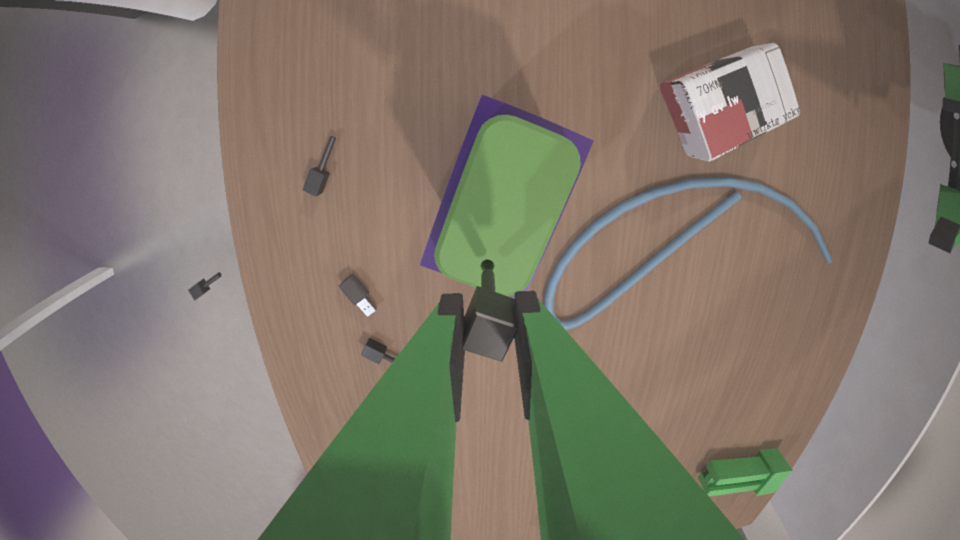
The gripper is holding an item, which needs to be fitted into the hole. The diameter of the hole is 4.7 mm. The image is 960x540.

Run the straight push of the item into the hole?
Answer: Yes. It's lined up and straight, so push it straight in.
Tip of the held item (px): (487, 275)
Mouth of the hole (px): (487, 266)
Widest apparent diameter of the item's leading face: 13 px
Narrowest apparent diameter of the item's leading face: 12 px
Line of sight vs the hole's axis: 21.2 degrees
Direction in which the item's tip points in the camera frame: [0.00, -0.37, 0.93]
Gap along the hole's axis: 8 mm
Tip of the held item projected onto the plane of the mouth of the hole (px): (487, 266)
